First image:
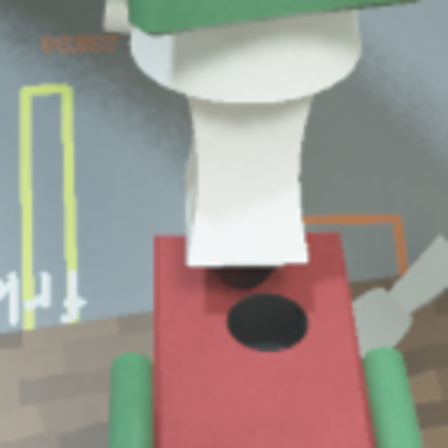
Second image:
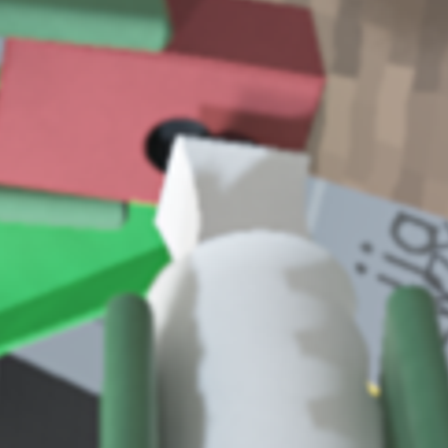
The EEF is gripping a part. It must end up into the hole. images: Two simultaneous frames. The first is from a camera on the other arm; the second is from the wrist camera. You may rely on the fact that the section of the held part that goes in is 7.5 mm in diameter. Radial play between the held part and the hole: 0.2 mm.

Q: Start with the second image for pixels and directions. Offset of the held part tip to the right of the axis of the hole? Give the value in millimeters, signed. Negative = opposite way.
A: 5.1
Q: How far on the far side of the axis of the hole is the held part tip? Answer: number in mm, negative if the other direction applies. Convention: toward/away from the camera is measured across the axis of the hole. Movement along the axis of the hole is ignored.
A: -0.9
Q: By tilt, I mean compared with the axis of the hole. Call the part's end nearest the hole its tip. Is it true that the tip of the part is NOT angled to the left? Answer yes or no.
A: no
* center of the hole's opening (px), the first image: [267, 322]
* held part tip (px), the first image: [242, 272]
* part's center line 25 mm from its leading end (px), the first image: [245, 53]
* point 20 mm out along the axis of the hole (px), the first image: [275, 158]
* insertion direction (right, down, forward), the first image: [0.03, 0.70, 0.71]
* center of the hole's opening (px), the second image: [179, 147]
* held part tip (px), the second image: [226, 149]
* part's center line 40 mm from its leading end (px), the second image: [266, 421]
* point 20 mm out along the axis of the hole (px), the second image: [185, 265]
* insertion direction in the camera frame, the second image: [0.00, -0.64, 0.77]
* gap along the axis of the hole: 2.4 mm
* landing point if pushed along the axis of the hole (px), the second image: [225, 137]
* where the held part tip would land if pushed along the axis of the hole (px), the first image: [242, 289]
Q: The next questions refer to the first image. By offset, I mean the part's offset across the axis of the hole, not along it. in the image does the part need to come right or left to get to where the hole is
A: right
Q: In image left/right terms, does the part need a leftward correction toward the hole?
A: No
